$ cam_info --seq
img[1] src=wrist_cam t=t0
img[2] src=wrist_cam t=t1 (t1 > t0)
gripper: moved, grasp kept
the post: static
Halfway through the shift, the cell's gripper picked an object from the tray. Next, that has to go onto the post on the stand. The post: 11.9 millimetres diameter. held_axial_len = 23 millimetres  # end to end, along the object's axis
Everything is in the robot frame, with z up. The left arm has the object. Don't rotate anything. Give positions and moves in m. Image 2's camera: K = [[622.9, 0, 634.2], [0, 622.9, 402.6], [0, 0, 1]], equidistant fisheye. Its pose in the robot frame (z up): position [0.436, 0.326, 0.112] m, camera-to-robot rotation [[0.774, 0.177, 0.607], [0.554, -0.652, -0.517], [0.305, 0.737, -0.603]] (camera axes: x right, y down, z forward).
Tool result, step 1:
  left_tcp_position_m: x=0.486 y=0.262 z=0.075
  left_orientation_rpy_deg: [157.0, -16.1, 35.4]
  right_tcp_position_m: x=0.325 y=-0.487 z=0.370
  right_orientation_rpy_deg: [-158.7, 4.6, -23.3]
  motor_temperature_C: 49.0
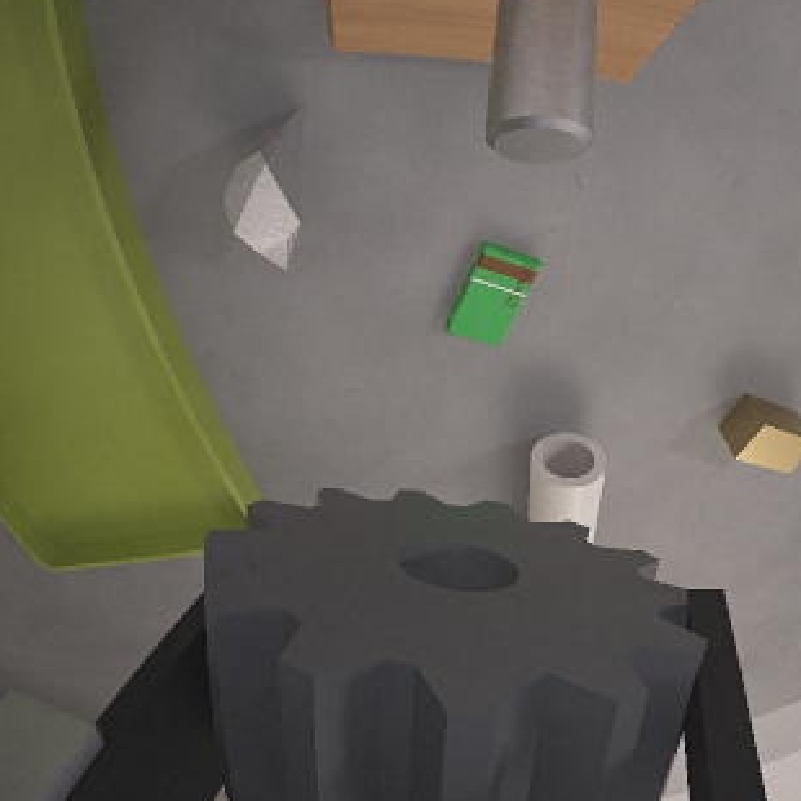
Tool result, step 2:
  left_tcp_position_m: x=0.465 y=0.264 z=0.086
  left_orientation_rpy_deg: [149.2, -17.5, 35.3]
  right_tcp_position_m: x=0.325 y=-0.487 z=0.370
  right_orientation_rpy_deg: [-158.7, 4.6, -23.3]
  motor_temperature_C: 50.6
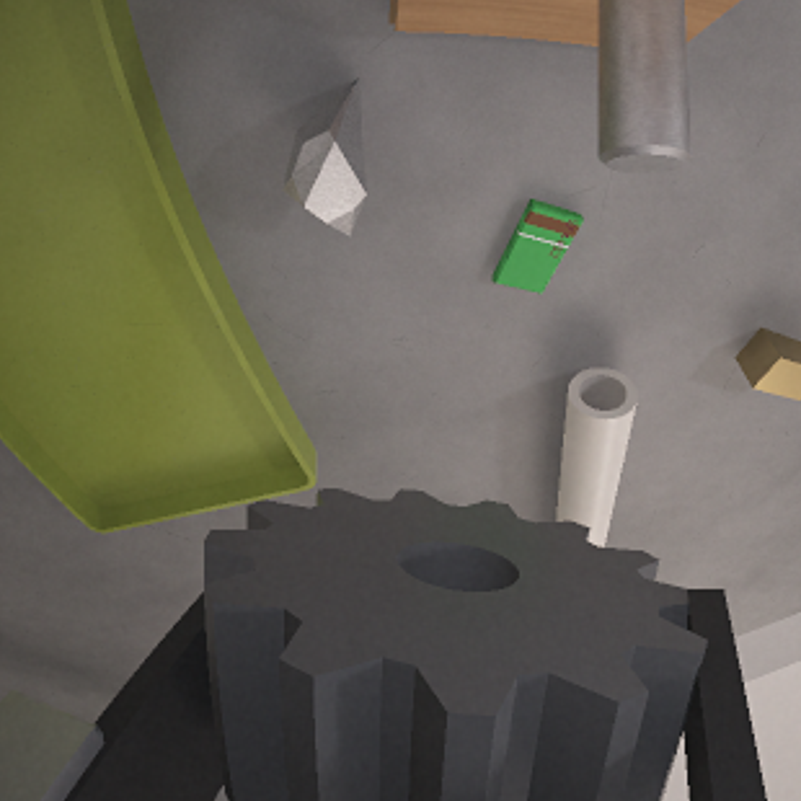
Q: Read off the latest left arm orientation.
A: [149.2, -17.5, 35.3]
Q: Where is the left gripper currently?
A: x=0.465 y=0.264 z=0.086
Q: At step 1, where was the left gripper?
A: x=0.486 y=0.262 z=0.075
